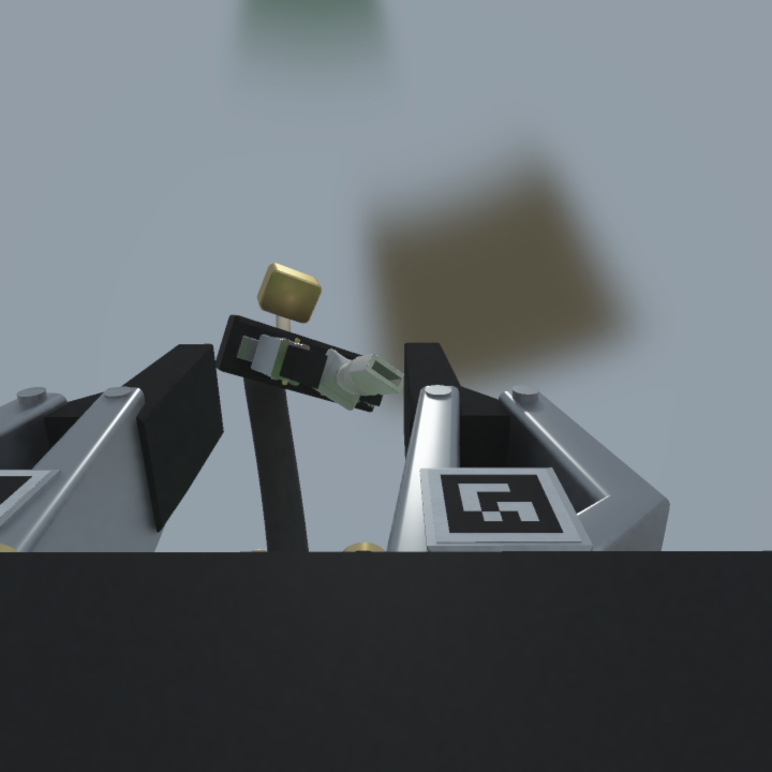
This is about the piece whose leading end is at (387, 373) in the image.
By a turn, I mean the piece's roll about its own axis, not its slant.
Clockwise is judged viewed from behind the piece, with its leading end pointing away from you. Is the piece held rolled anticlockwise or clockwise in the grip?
anticlockwise
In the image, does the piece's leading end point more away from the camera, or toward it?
toward
